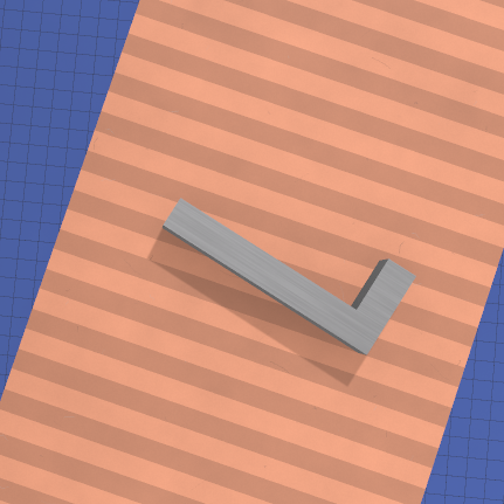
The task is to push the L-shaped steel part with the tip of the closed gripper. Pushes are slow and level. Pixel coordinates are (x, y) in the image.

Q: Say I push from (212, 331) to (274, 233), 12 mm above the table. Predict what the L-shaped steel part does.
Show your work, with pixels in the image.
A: In the image, it goes mostly up.
The center of mass is at (293, 279).
The push's line passes left of the center of mass.
Pushing up, left of the center of mass, turns it clockwise.
Answer: It slides, and turns clockwise by about 30° (seen from above).
